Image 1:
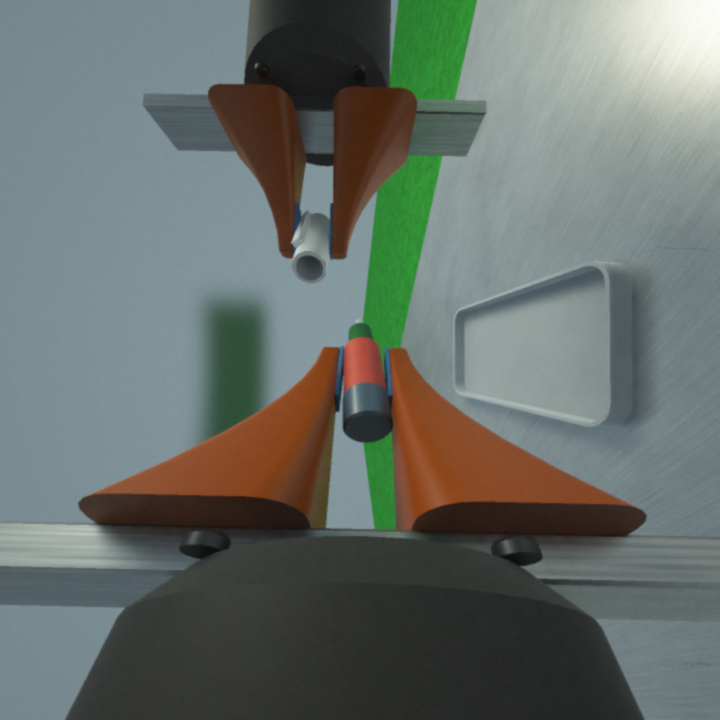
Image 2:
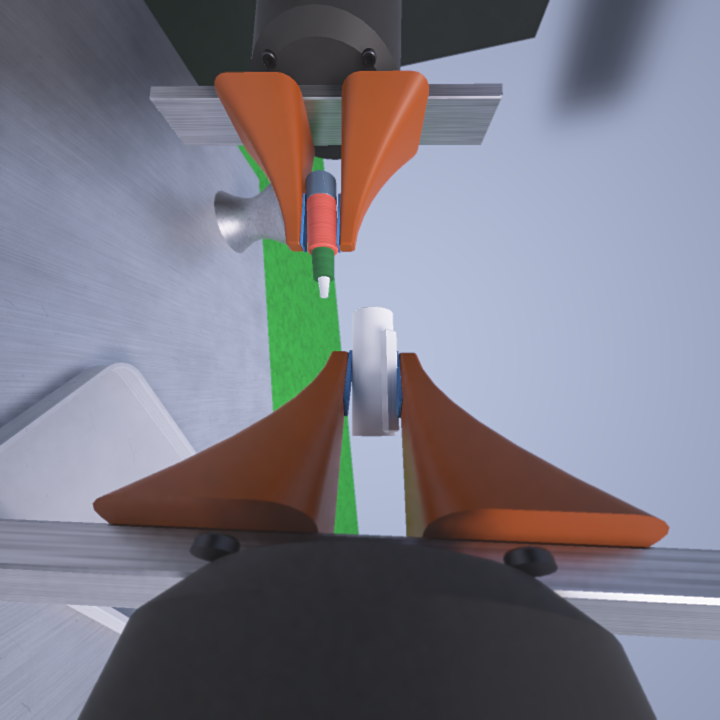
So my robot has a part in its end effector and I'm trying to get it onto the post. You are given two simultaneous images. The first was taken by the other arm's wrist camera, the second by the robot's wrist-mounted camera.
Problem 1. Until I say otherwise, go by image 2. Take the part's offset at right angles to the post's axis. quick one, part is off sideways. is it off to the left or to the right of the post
to the right

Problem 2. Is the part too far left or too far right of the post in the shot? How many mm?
Right, 16.0 mm

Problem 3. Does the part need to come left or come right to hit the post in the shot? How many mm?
Left, 16.0 mm

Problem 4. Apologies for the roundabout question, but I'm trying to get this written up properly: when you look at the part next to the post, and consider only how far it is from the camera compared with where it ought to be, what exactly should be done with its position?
Move it farther from the camera

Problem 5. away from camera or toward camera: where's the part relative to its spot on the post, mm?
toward camera, 16.4 mm

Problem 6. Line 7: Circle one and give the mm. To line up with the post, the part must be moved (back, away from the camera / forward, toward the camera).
Back, away from the camera, 16.4 mm

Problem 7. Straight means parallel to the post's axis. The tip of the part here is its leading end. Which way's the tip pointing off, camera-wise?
Away from the camera.

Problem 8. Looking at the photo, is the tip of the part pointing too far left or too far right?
It's pointing too far right.

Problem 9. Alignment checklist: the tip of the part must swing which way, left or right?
left
